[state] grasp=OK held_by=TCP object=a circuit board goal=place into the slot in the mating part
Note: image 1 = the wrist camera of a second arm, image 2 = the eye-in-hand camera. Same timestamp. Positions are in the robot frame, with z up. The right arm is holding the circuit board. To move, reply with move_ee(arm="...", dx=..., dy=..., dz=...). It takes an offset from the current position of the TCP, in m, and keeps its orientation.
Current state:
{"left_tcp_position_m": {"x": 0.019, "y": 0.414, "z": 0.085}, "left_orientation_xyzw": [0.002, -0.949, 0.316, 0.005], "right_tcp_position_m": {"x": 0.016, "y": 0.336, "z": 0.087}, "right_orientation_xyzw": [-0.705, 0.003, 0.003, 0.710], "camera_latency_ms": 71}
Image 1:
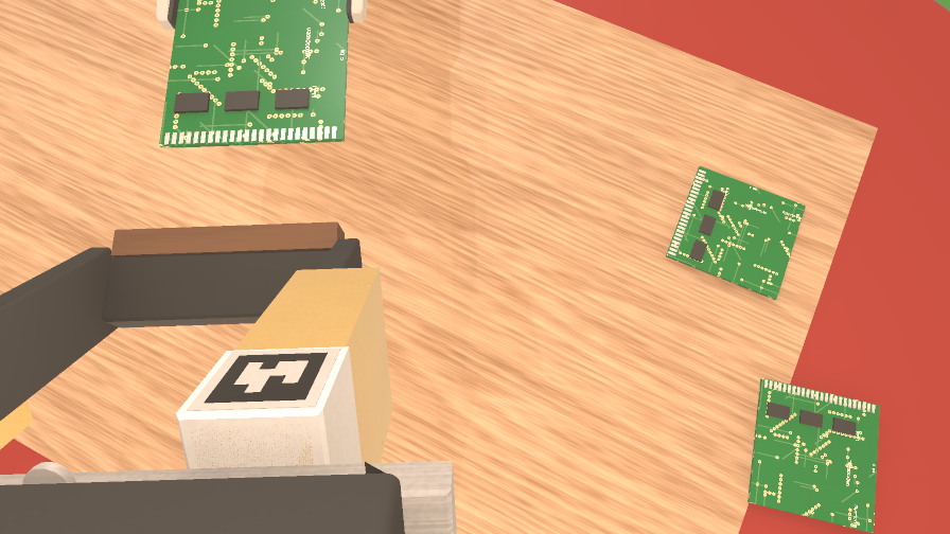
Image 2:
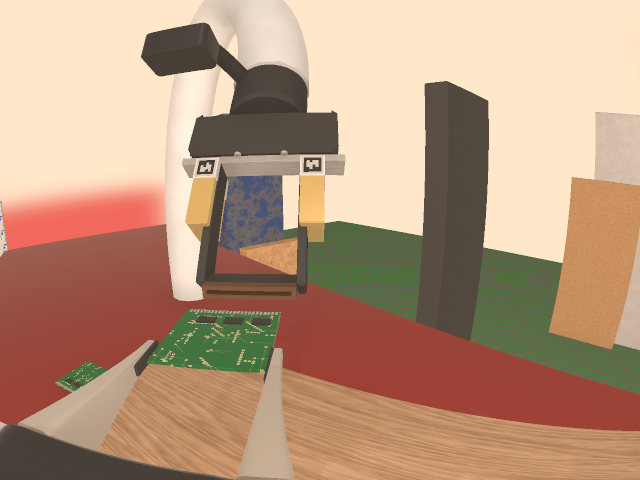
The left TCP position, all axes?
{"x": 0.019, "y": 0.414, "z": 0.085}
